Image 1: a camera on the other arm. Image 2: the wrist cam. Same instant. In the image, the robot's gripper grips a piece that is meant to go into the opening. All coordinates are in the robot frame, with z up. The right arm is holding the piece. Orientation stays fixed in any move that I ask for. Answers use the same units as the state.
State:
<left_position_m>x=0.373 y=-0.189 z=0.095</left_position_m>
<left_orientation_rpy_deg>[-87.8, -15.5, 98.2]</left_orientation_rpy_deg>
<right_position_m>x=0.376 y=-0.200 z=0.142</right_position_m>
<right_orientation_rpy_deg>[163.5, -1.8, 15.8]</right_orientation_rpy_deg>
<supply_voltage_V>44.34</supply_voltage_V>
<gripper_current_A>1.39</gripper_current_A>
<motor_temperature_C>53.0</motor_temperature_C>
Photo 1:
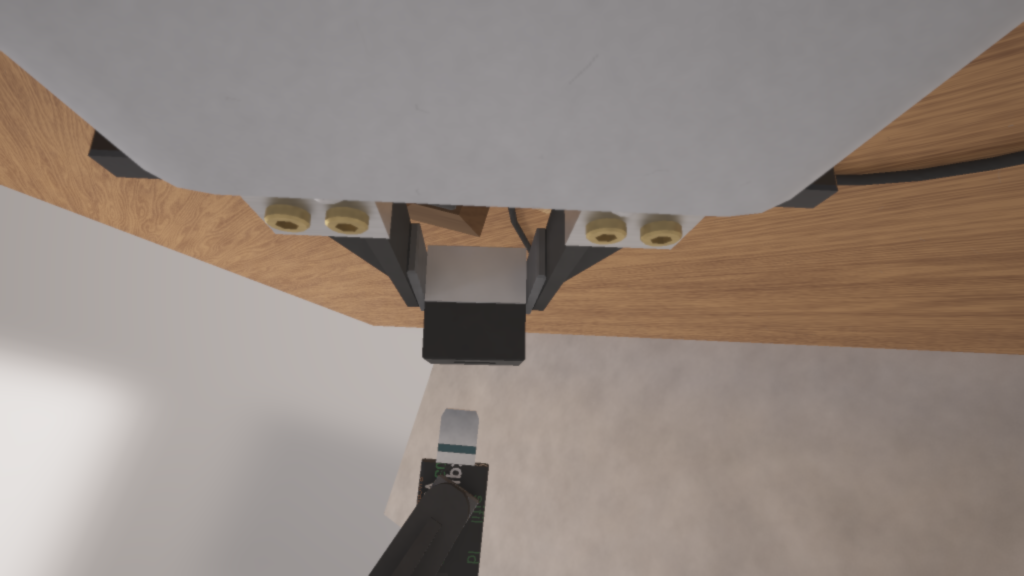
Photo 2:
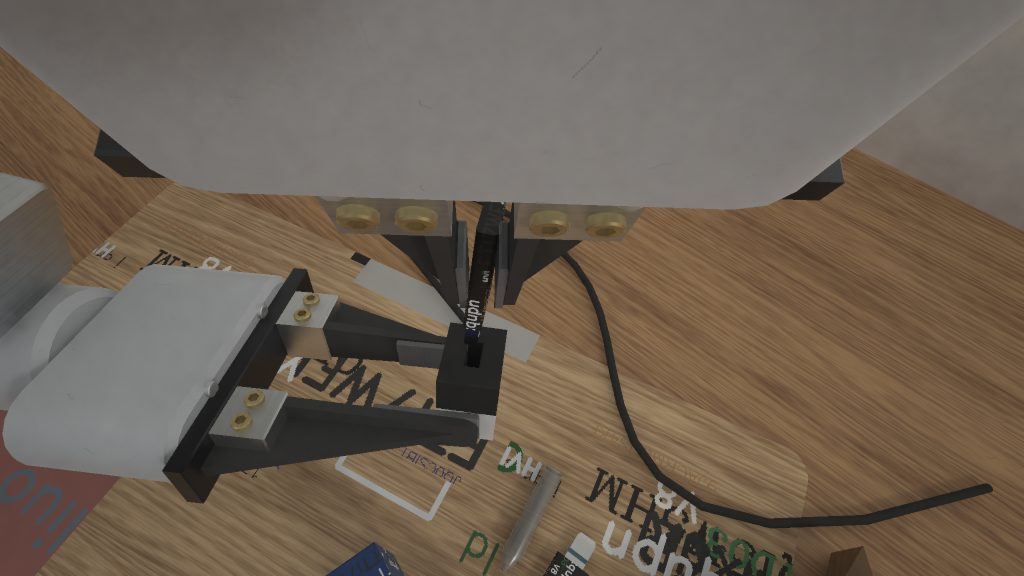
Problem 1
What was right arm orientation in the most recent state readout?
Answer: [163.5, -1.8, 15.8]
